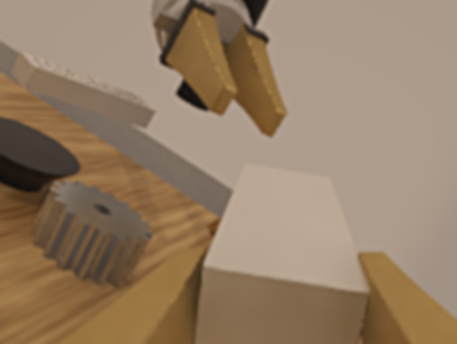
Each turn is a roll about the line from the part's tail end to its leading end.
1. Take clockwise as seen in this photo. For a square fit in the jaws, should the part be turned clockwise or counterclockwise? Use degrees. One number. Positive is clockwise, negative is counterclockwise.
-8.3
